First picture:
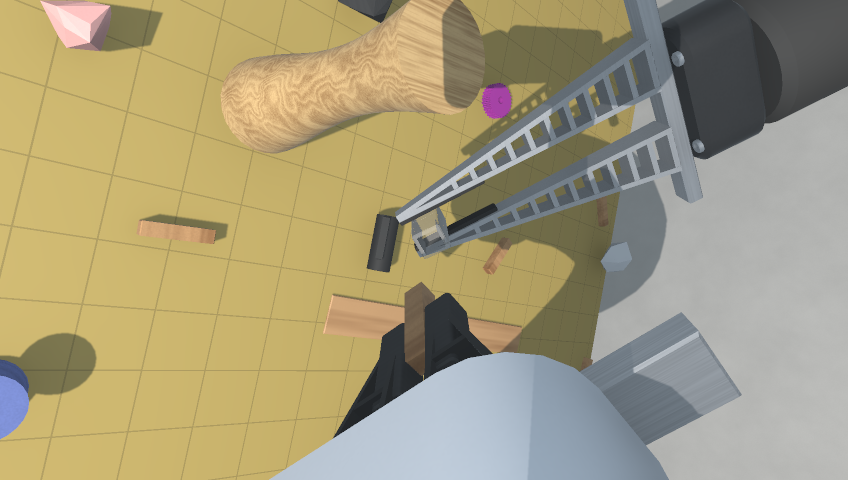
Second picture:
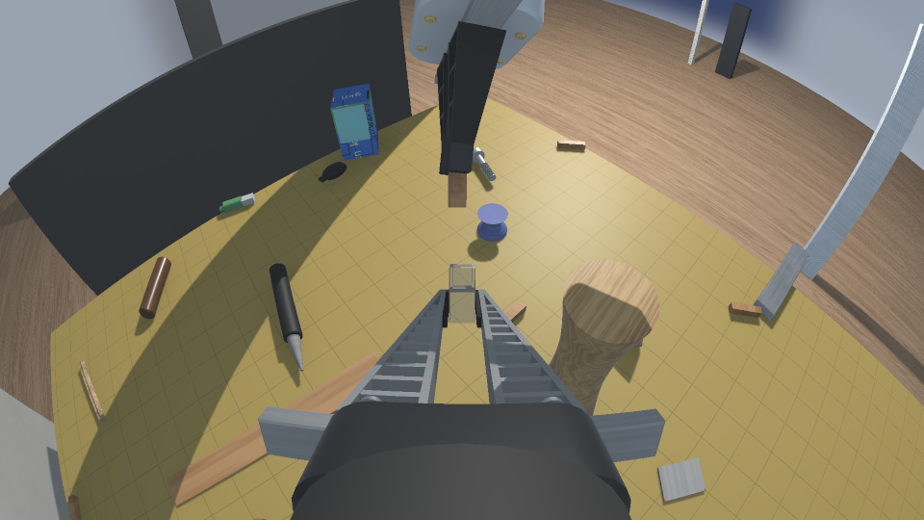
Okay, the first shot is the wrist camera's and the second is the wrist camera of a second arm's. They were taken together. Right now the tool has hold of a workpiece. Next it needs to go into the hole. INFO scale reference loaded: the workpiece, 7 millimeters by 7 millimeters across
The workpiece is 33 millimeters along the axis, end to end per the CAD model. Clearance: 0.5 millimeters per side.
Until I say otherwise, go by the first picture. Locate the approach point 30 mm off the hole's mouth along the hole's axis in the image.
(436, 288)
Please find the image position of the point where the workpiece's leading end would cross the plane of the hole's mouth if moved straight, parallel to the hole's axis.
(417, 255)
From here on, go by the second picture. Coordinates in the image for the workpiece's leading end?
(456, 207)
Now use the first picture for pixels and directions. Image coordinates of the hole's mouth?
(431, 242)
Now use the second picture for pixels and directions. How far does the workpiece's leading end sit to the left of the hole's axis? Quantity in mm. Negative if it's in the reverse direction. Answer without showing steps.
3
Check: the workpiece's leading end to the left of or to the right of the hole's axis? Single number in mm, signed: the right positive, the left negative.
-3
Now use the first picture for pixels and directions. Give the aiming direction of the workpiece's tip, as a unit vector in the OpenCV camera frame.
[-0.04, -0.46, 0.89]
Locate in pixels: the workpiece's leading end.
(419, 293)
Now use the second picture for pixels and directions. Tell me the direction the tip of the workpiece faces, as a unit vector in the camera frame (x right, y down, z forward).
[-0.01, 0.99, 0.11]
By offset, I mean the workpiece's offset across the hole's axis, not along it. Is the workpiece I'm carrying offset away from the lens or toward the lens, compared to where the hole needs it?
It's offset away from the lens.
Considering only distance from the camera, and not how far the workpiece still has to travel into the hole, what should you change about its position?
Move it closer to the camera
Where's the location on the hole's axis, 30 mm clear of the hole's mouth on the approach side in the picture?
(463, 194)
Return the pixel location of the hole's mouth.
(462, 265)
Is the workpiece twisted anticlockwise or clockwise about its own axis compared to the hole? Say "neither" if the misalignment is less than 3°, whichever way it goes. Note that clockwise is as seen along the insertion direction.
anticlockwise
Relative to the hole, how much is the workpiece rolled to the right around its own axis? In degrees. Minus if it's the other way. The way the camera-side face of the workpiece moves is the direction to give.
12
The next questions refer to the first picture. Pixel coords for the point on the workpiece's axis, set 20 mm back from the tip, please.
(421, 332)
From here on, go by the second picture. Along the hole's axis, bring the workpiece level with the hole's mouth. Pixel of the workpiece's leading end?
(456, 263)
